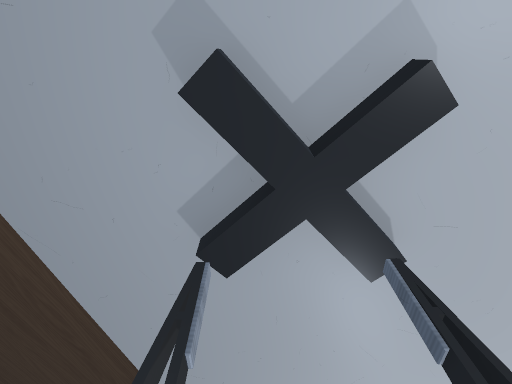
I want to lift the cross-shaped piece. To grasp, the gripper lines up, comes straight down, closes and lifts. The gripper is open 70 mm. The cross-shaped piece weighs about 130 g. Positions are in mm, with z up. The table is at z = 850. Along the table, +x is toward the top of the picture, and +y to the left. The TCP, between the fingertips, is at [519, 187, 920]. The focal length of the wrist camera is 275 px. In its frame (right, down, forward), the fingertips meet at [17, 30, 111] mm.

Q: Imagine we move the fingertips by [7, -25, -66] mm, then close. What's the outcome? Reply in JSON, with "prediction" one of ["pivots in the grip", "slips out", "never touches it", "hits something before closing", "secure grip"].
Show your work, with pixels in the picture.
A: Open fingertips: [266, 183] and [381, 181]
Their height above the table: 4 mm
Way in: a finger hits the cross-shaped piece at [264, 198].
Answer: {"prediction": "hits something before closing"}

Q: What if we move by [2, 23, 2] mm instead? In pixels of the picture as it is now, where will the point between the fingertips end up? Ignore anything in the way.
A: [238, 266]

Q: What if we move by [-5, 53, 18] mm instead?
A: [154, 315]

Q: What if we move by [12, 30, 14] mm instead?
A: [216, 268]
